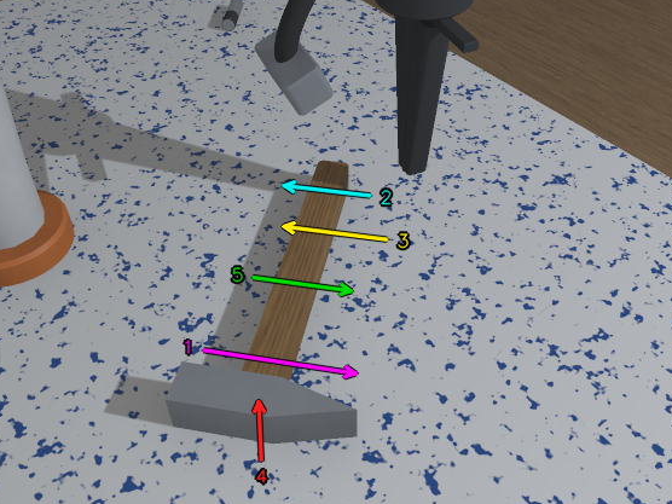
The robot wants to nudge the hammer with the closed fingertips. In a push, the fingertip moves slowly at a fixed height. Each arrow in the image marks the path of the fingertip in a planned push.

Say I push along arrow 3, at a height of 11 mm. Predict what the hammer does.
It slides, and turns counterclockwise by about 15° (seen from above).

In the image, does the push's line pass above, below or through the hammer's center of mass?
Above it

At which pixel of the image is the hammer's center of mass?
(255, 386)

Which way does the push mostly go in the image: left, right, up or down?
left

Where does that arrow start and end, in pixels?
From (386, 239) to (284, 226)
